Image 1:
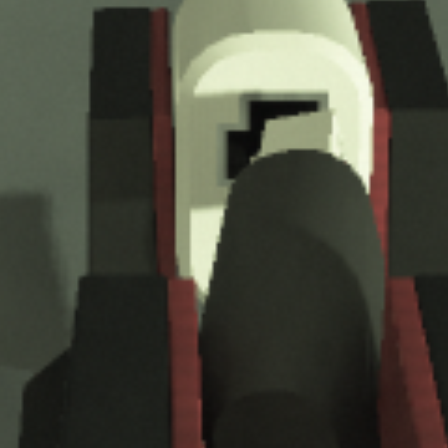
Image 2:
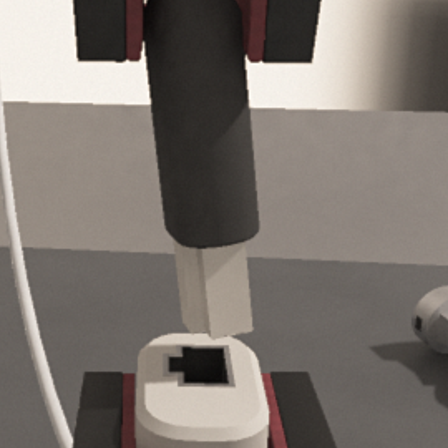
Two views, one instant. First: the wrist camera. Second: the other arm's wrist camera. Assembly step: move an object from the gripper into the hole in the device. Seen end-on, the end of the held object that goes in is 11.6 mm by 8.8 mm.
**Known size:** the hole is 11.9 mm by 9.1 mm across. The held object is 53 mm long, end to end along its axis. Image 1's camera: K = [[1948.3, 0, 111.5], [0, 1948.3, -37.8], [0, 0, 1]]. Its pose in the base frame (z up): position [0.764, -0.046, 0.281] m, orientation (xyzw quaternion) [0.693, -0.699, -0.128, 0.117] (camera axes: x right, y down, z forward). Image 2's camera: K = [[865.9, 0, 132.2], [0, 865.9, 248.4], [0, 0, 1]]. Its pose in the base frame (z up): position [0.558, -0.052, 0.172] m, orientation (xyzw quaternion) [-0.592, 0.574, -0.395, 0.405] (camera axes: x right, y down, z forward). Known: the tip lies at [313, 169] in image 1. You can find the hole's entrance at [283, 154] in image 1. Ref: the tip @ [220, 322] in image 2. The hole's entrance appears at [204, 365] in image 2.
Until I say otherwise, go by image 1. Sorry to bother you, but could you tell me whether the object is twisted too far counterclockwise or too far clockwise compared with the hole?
Counterclockwise
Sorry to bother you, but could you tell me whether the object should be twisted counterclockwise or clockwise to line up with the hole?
Clockwise
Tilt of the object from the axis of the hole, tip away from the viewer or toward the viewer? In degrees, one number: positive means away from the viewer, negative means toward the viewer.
+4
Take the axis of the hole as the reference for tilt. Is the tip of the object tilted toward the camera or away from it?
away
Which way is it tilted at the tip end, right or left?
right
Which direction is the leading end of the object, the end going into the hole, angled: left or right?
right
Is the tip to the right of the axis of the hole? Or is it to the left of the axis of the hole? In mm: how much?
2.7 mm right
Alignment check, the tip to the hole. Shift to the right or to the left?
left
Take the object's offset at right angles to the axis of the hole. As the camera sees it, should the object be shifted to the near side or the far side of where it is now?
the far side
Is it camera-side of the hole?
Yes.
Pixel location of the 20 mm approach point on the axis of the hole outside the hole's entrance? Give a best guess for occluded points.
[298, 251]
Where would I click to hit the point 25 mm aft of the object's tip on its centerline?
[299, 286]
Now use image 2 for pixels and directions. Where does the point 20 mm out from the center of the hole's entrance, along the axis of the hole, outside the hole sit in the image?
[208, 246]
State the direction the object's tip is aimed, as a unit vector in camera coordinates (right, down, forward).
[0.12, 0.94, 0.31]
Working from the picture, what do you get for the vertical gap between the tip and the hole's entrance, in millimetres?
6.7
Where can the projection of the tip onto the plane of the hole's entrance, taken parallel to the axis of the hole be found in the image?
[218, 360]
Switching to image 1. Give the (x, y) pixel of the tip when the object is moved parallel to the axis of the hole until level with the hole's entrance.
[307, 139]
